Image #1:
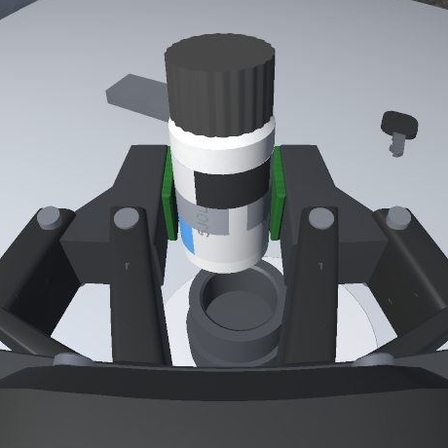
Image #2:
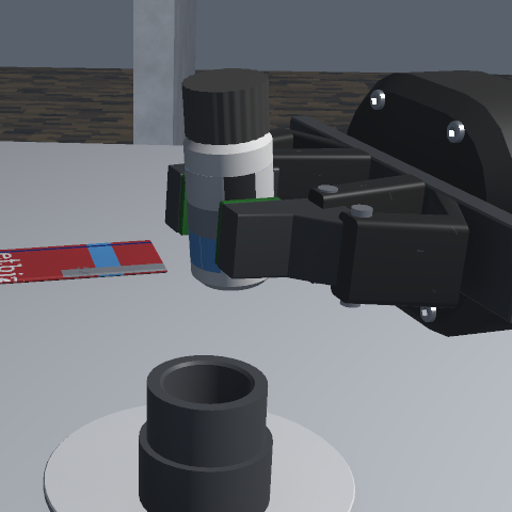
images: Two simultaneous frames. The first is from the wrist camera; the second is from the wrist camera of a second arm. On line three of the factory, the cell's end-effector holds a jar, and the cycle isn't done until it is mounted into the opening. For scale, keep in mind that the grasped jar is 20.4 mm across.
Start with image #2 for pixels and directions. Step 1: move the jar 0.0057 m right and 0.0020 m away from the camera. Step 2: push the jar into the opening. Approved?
No. That move goes the wrong way. Swing the jar's top 4° right and 3° away from the camera, pivoting on its lower end. Shift the jar 0.0057 m left and 0.0020 m away from the camera. Then guide it straight in.
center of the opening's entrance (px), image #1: (240, 295)
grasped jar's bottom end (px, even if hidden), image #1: (225, 246)
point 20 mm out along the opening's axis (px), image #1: (241, 255)
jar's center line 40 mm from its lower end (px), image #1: (220, 93)
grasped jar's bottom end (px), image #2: (233, 276)
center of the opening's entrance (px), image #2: (207, 381)
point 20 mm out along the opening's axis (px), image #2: (209, 309)
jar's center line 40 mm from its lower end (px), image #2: (226, 116)
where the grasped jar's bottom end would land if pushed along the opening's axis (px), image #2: (229, 385)
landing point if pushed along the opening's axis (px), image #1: (226, 308)

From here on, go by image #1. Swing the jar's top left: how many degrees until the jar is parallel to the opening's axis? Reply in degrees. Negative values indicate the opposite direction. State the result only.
-1

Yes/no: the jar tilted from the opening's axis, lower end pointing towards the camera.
yes

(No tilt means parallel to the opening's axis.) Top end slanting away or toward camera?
away
